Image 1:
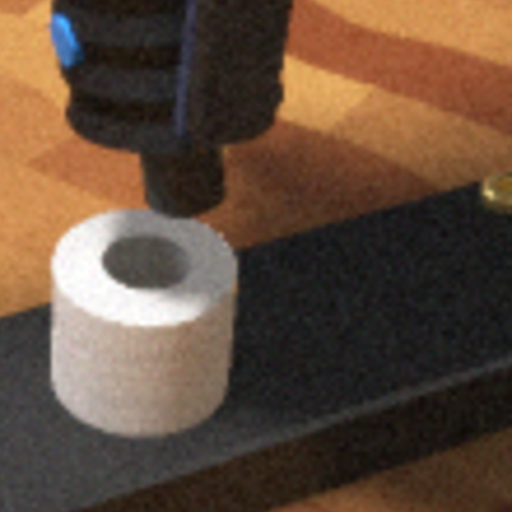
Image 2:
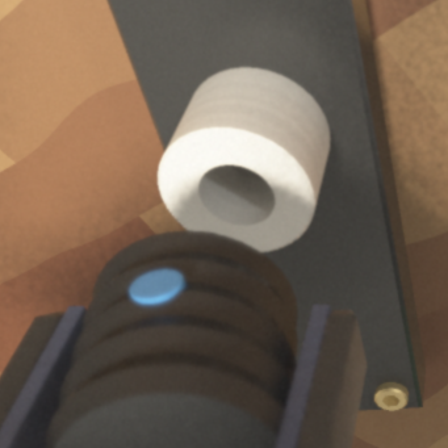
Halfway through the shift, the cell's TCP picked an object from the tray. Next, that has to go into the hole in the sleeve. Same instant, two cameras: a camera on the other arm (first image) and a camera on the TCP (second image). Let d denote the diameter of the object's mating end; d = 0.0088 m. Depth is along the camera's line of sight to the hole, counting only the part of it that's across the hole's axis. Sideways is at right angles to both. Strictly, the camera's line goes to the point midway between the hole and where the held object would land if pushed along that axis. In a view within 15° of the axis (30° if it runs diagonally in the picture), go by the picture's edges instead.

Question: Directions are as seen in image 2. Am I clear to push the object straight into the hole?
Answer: Not yet. Swing the object's back end 6 deg left and 10 deg away from the camera, pivoting on its tip. Shift the object 1 mm right and 4 mm towards the camera. Then slide it straight in.
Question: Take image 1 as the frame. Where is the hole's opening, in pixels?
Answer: [146, 262]
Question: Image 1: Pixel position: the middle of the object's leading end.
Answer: [186, 198]
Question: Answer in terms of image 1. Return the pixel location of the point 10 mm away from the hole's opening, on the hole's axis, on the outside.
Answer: [150, 188]
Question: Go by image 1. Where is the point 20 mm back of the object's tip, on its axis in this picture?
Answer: [165, 27]
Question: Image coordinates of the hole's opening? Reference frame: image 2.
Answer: [237, 195]
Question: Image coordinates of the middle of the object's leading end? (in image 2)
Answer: [206, 259]
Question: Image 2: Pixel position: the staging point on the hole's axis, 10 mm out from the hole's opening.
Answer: [220, 241]
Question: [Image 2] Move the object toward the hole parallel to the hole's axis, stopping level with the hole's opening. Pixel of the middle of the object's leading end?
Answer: [223, 214]
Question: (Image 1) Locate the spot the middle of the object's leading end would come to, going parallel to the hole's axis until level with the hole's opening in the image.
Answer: [181, 269]
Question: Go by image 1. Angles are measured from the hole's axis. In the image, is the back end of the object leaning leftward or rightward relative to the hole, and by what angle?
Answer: Leftward, 9°
